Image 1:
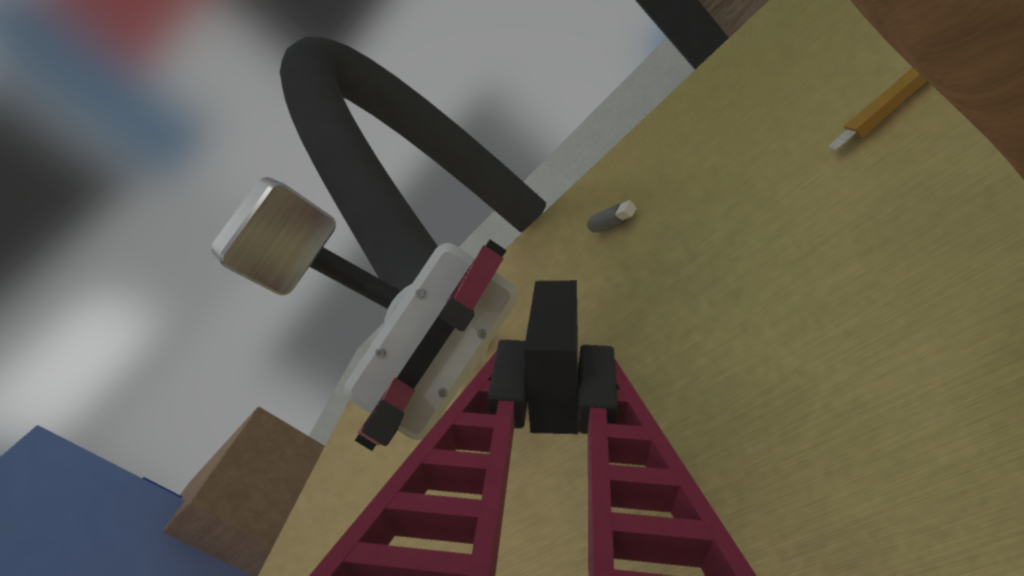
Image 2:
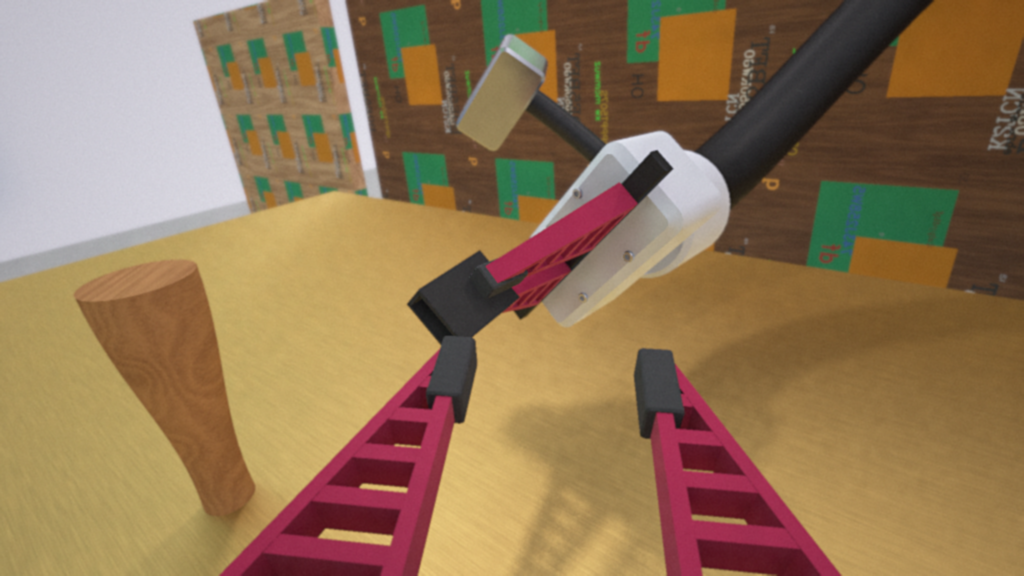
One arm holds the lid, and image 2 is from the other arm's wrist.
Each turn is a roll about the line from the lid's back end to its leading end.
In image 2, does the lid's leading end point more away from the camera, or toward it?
Toward
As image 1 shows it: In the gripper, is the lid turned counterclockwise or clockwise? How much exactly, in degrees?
Counterclockwise, 4 degrees
